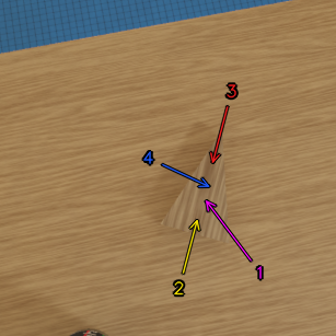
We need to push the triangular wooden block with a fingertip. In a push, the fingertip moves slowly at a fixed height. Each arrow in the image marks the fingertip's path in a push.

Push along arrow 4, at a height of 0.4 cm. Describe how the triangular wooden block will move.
It slides, and turns clockwise by about 35° (seen from above).
